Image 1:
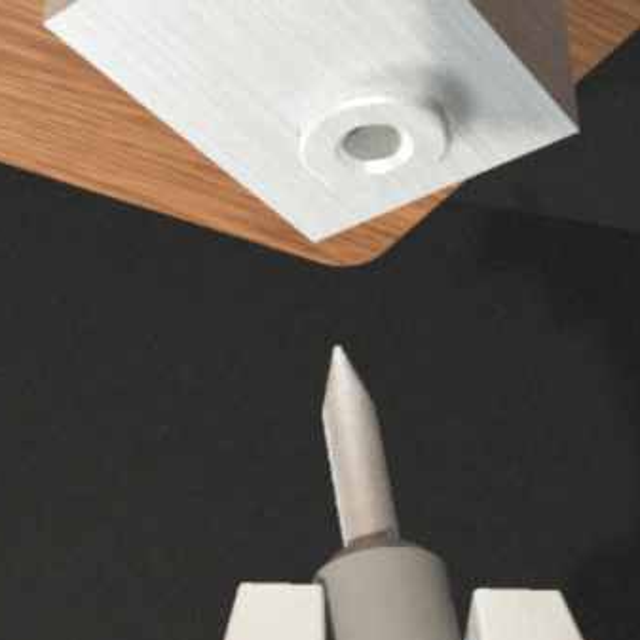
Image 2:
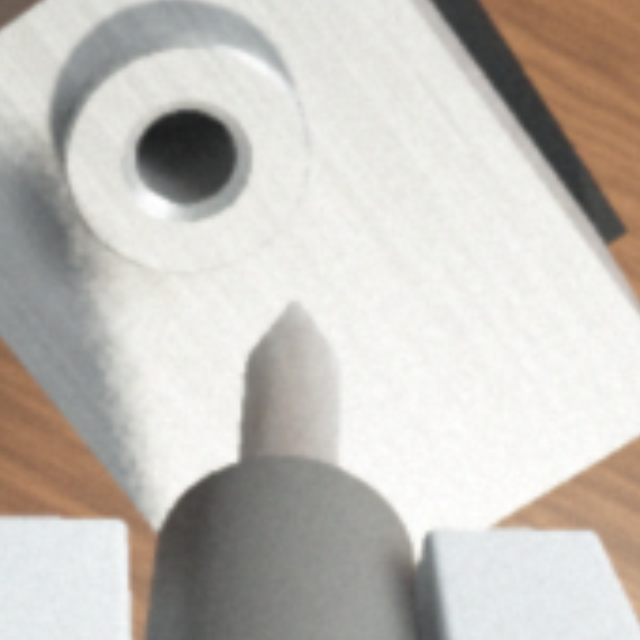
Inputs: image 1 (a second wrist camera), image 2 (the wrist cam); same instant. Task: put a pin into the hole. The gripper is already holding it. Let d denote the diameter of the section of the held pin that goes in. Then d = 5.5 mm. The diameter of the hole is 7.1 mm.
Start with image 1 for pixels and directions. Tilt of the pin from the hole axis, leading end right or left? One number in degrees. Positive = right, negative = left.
-7.3
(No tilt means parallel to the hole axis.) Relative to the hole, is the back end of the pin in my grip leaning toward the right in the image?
Yes
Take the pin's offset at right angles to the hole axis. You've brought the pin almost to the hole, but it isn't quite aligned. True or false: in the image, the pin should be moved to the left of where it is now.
False
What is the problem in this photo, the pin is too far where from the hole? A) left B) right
A
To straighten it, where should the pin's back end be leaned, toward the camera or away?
It should be leaned away from the camera.
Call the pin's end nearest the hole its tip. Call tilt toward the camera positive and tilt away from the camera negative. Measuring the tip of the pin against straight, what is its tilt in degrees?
-5.4°
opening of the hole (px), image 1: [373, 149]
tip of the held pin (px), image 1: [337, 348]
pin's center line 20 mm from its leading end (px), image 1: [365, 507]
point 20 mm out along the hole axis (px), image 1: [378, 293]
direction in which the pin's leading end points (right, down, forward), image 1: [-0.05, -0.84, 0.54]
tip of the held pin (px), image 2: [295, 305]
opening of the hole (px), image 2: [186, 161]
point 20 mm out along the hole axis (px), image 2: [208, 266]
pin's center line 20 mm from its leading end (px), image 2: [288, 482]
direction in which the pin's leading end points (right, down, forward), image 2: [0.21, -0.44, 0.87]
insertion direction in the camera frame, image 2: [0.10, -0.35, 0.93]
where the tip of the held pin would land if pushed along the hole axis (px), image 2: [254, 158]
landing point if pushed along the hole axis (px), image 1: [333, 151]
